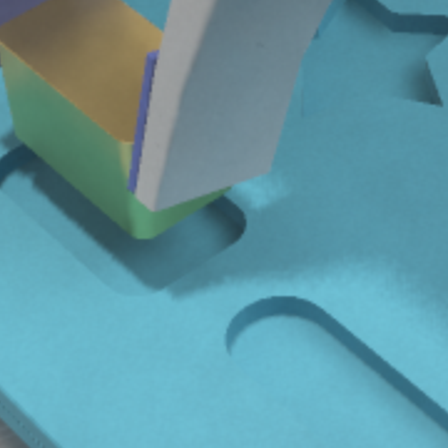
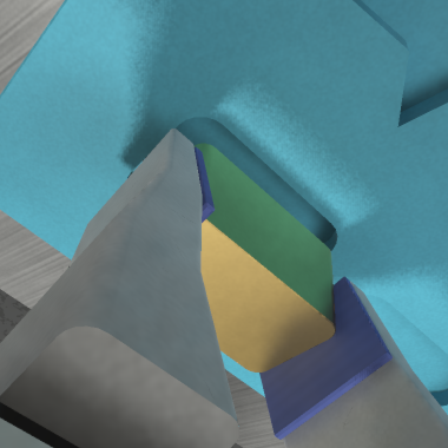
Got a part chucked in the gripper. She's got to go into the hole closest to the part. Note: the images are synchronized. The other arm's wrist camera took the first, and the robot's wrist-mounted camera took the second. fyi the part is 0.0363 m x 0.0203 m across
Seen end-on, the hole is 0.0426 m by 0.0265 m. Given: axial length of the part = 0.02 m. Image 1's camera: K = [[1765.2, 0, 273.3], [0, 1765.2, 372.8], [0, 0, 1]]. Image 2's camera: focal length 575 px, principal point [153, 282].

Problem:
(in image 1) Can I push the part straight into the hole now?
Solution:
Yes. It's lined up and straight, so push it straight in.
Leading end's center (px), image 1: [122, 155]
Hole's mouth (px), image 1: [117, 197]
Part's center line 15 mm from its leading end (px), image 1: [112, 85]
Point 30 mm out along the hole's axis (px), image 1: [95, 55]
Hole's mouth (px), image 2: [231, 214]
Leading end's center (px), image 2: [235, 228]
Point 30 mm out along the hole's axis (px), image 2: [216, 318]
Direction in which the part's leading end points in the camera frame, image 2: [0.18, -0.68, 0.71]
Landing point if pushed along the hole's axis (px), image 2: [238, 206]
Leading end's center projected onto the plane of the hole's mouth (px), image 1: [127, 188]
